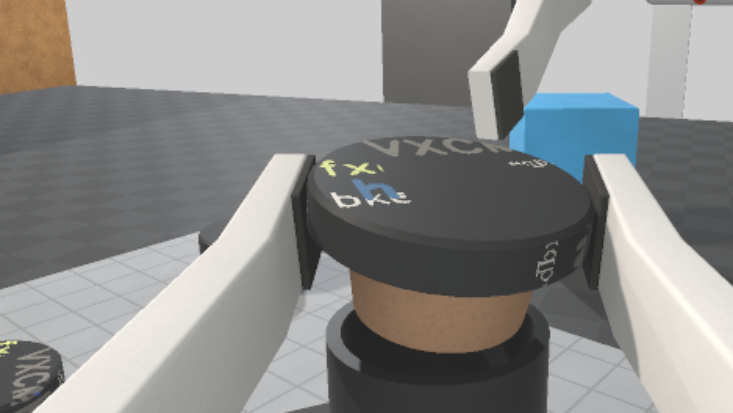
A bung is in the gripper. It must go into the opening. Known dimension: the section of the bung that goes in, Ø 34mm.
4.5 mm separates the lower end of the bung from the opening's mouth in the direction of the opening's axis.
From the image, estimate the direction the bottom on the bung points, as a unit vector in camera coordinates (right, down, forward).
[-0.10, 0.93, 0.36]
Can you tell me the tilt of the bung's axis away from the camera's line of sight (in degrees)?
59
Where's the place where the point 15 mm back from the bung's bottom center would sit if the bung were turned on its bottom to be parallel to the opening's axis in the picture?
(438, 222)
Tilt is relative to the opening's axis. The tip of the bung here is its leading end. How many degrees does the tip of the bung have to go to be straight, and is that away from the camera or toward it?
6°, toward the camera
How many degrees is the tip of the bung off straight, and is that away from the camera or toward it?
6°, away from the camera
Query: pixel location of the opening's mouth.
(437, 325)
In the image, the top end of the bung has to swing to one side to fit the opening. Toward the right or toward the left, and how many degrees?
Toward the left, 6°
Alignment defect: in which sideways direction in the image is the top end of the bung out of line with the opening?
Right
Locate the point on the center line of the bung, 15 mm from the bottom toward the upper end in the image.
(447, 226)
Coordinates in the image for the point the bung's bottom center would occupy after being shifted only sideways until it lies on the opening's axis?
(437, 302)
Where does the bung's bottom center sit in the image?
(438, 302)
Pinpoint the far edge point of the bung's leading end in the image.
(439, 262)
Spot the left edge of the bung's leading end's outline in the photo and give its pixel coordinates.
(353, 295)
